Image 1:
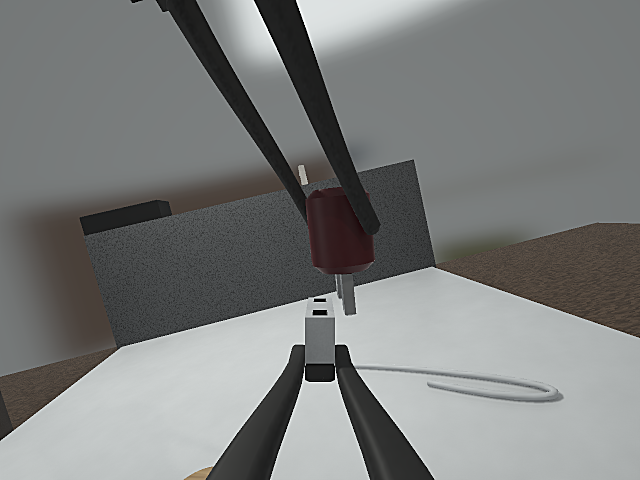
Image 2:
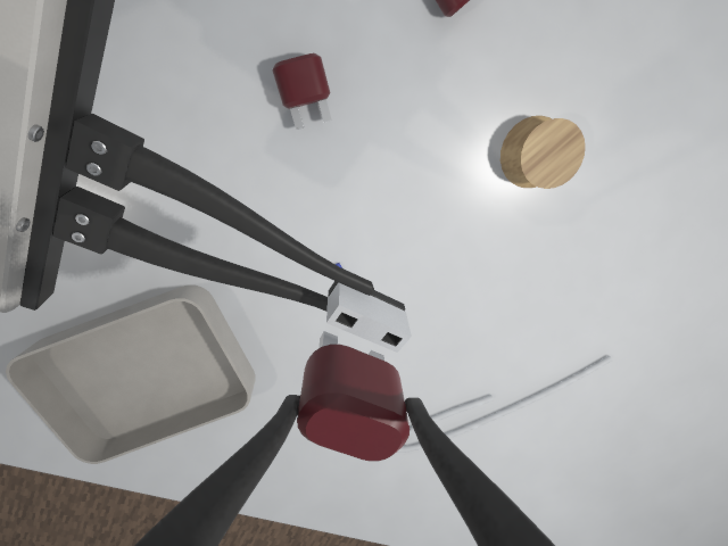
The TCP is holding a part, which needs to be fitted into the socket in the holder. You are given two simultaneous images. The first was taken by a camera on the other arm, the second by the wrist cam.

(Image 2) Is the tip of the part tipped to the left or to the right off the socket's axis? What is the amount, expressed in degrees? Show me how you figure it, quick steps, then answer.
Tip at (352, 346)
30 mm back along its center line: (353, 398)
If it were straight, that would be at (354, 405)
The difference has a component of 0.0 px to the left
At about 2.83 px/mm, that's 0.0 / 2.83 = 0.0 mm
Its rear end leans asin(0.0 / 30) = 0° that way
So: 0°
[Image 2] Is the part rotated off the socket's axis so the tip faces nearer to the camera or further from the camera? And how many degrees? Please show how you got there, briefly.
If it were straight, the part would be seen about 44° from end-on
It's seen about 37° from end-on
Its rear end leans 44 - 37 = 7° nearer to the camera, so its tip points further from the camera
So: further, 7°
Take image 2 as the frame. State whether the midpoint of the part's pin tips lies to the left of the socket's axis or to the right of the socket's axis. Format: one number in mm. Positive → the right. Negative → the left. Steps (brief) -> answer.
Tip at (352, 346), socket at (369, 330)
Gap along the axis ≈ 1.1 mm
Pushed straight in, it lands at (352, 344)
Its miss has a component of 18.2 px to the left
Scale that way ≈ 2.38 px/mm
Offset = 18.2 / 2.38 = 7.6 mm
So: -7.6
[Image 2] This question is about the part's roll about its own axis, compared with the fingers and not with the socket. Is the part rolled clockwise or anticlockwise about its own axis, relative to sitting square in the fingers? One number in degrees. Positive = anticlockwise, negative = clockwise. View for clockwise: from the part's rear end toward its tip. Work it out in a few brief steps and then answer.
Across its tip, its midline runs from (322, 333) to (381, 357)
Square in the fingers, that would run from (318, 346) to (385, 346)
So it's rolled about 26° clockwise
So: -26
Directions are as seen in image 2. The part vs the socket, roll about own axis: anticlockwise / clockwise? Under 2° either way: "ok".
anticlockwise
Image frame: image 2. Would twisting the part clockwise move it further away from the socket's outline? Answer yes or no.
No
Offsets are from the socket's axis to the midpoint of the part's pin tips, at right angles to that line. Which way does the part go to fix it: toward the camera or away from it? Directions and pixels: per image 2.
Toward the camera, 7.4 mm.
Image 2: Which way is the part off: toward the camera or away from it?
Away from the camera, 7.4 mm.
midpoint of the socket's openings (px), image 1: (319, 306)
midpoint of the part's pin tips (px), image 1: (345, 304)
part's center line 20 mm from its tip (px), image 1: (341, 255)
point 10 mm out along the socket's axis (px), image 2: (371, 347)
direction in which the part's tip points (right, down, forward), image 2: [-0.04, -0.44, 0.90]
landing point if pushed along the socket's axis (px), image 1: (345, 307)
